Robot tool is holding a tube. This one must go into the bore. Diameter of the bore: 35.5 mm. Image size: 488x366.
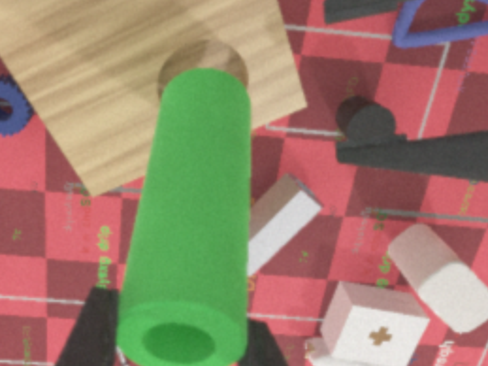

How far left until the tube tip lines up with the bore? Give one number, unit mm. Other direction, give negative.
-1.9
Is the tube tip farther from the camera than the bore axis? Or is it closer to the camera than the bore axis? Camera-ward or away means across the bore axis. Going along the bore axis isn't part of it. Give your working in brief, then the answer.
Tip at (205, 108), bore at (202, 85)
Gap along the axis ≈ 12.3 mm
Pushed straight in, it lands at (200, 94)
Its miss has a component of 7.1 px farther from the camera
Scale that way ≈ 2.39 px/mm
Offset = 7.1 / 2.39 = 3.0 mm
Answer: Farther
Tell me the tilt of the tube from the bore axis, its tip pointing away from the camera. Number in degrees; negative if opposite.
-3
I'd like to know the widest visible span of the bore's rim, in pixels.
94
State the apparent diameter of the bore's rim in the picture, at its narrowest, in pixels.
85
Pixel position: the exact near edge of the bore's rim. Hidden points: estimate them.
(188, 42)
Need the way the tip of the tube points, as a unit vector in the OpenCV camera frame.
[0.11, -0.74, 0.66]
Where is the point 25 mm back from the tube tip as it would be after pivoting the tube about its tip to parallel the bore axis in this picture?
(217, 143)
